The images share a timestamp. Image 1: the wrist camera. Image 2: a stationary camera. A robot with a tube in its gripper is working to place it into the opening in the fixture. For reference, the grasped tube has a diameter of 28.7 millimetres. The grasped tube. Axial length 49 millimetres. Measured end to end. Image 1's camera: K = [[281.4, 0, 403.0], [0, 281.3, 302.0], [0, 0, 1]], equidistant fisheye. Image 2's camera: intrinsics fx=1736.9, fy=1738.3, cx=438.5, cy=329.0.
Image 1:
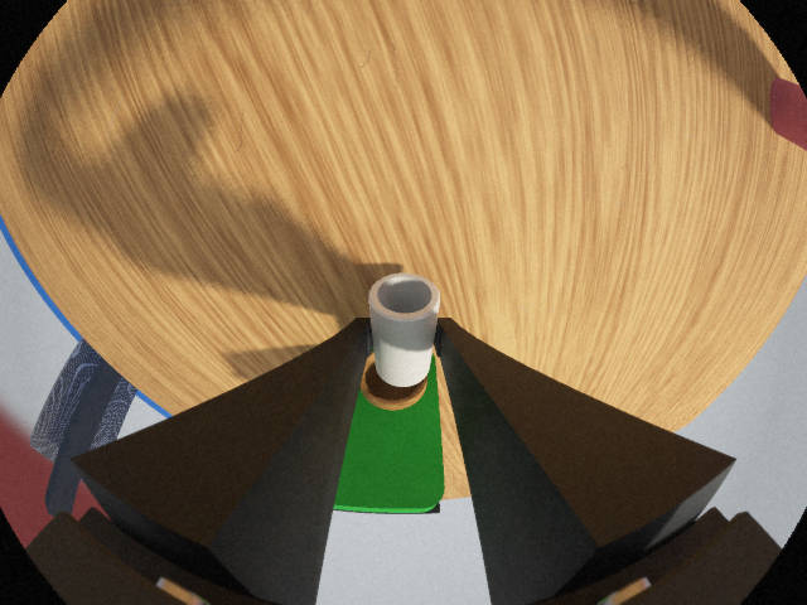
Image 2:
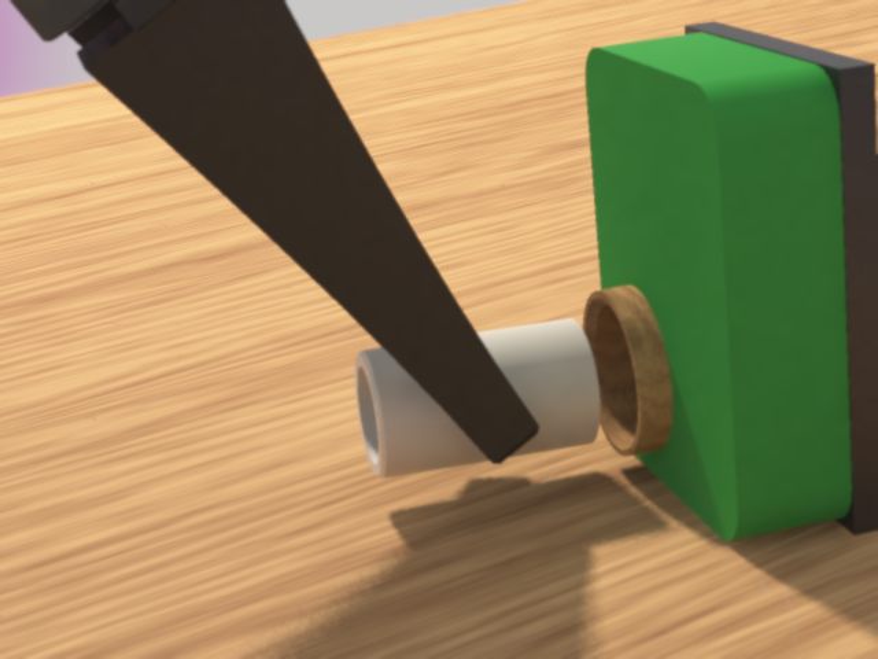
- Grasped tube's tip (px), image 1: (402, 363)
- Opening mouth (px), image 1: (392, 372)
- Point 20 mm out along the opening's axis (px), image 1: (391, 350)
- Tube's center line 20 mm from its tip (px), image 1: (403, 339)
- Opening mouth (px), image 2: (610, 373)
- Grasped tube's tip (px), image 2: (579, 381)
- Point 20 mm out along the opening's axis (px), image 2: (524, 389)
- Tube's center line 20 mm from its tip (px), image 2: (494, 394)
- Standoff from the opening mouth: 6 mm
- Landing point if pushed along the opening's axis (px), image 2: (603, 376)
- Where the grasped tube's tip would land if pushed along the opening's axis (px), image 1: (402, 369)
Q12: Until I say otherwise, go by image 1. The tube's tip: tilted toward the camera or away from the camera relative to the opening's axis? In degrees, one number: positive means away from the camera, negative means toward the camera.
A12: 1.1
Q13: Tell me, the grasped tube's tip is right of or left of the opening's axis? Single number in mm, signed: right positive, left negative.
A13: 5
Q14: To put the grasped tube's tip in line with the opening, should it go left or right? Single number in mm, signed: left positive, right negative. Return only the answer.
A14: 5
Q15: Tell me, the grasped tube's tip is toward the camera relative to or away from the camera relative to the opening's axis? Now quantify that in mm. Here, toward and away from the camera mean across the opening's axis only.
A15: 2 mm away
